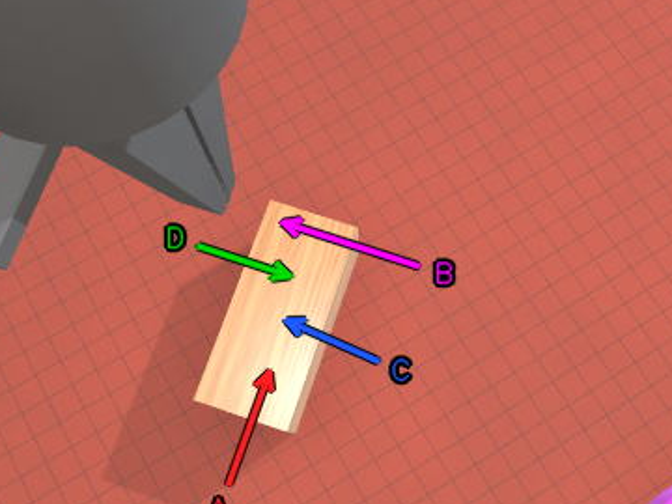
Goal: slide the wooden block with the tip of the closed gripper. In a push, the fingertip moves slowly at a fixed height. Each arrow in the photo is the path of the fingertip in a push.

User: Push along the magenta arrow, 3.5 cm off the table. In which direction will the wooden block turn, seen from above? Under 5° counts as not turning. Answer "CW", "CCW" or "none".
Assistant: CCW
